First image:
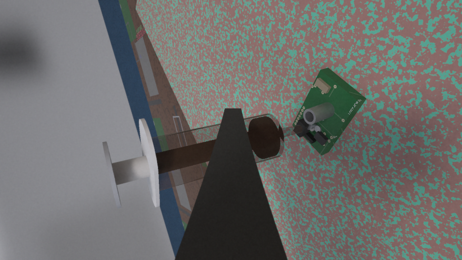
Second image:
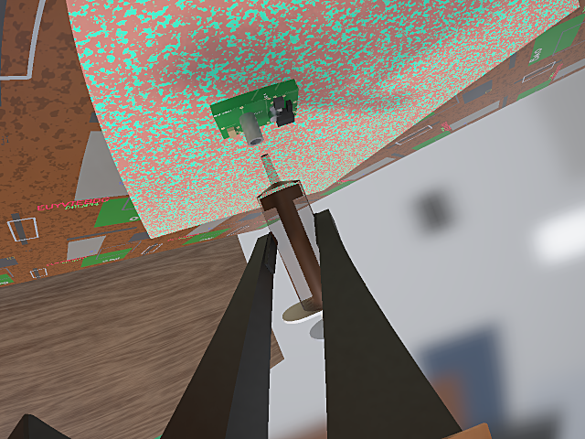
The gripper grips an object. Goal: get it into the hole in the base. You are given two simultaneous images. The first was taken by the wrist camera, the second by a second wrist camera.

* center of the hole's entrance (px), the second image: (255, 141)
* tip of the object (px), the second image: (264, 155)
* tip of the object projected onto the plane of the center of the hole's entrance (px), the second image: (257, 137)
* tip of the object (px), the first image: (300, 128)
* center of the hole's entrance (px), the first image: (309, 116)
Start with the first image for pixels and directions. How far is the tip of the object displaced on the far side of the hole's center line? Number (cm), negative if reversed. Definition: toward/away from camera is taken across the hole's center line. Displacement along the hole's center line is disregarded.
-0.1
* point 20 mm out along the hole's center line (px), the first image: (282, 127)
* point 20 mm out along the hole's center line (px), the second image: (268, 176)
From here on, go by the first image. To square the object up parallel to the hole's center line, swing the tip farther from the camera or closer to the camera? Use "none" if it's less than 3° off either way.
farther
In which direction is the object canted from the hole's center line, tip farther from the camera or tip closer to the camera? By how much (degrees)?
closer, 7°
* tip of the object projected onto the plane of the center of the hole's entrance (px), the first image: (313, 123)
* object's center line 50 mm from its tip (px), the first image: (211, 150)
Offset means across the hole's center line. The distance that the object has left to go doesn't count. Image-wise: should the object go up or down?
Up
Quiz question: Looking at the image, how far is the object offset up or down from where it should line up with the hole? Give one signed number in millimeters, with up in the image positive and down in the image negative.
-4 mm
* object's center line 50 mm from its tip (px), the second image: (303, 250)
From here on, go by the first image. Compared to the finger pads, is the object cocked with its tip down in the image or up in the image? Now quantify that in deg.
down, 1°
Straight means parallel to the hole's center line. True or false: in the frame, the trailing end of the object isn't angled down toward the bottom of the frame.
True
